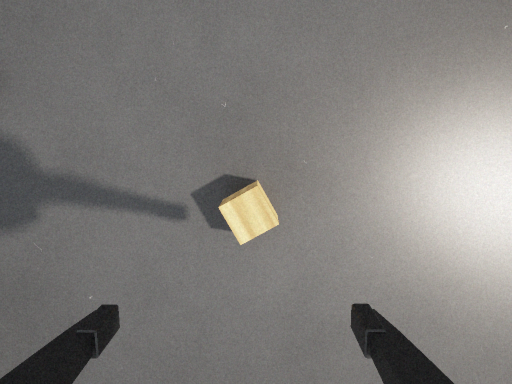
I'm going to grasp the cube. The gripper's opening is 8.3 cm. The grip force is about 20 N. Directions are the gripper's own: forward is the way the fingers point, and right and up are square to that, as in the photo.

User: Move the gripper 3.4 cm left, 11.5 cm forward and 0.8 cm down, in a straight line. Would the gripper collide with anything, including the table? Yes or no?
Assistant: Yes

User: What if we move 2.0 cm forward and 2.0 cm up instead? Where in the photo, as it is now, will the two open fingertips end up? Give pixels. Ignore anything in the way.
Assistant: (135, 244) and (339, 243)

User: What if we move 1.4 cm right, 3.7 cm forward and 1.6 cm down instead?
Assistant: (182, 307) and (360, 306)
